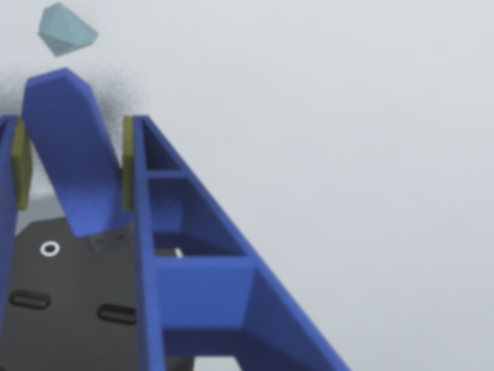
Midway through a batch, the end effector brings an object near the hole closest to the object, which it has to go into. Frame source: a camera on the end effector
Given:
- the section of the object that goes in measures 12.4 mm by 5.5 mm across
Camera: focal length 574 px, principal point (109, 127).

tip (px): (114, 242)
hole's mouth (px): (118, 314)
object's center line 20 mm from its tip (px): (88, 179)
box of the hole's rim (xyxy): [96, 303, 140, 325]
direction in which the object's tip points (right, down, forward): [0.31, 0.83, 0.46]
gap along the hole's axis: 33.4 mm
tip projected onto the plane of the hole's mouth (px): (118, 322)

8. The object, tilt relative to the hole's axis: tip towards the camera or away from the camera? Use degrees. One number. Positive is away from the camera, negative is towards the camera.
-8

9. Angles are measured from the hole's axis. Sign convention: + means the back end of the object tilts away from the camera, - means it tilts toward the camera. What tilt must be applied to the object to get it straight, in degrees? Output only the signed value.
-8

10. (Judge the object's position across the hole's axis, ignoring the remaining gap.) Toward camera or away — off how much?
2.7 mm toward the camera.

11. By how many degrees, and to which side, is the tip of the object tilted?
16° to the right

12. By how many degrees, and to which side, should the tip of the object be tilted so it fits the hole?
16° to the left

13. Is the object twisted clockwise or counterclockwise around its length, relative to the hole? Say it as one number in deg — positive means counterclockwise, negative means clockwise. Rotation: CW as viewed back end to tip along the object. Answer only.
13

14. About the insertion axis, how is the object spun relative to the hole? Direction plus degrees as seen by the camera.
CCW 13°

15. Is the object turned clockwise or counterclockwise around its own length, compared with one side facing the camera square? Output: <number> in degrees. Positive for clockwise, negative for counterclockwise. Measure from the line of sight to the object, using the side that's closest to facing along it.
15
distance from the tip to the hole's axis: 2.7 mm
